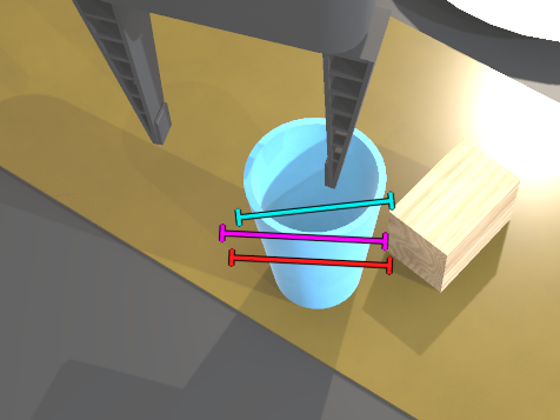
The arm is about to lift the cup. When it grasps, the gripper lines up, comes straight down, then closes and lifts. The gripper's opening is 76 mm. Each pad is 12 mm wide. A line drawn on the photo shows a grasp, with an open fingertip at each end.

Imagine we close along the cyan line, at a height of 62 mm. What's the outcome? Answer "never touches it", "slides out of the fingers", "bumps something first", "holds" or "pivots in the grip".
holds
